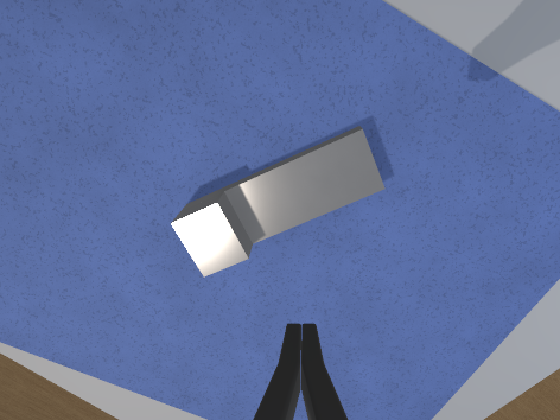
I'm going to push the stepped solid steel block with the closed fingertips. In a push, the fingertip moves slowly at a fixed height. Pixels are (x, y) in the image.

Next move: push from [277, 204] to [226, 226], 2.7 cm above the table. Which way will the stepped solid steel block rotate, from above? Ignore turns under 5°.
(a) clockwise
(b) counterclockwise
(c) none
c
